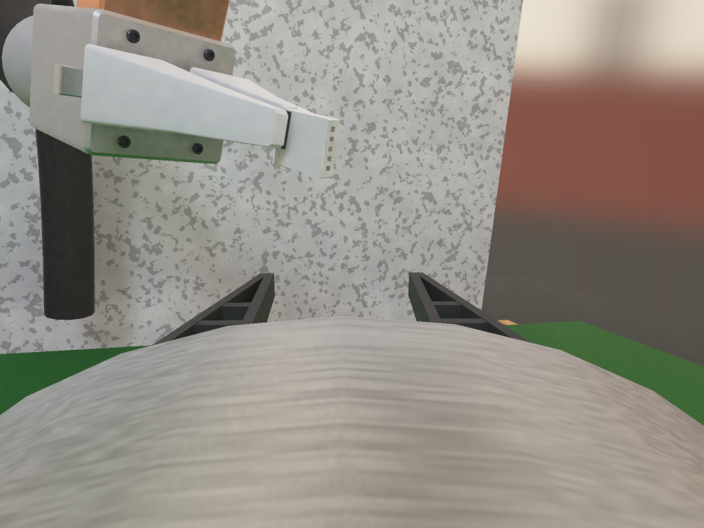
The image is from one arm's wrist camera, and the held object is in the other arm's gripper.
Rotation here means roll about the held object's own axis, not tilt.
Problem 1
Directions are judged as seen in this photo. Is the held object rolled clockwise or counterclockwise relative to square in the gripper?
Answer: Counterclockwise
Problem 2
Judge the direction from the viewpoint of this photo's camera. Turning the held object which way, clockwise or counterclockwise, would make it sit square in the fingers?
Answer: Clockwise
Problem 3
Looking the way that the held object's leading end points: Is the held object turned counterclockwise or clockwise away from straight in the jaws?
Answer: Clockwise
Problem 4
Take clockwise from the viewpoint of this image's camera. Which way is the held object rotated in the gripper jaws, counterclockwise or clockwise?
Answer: Counterclockwise
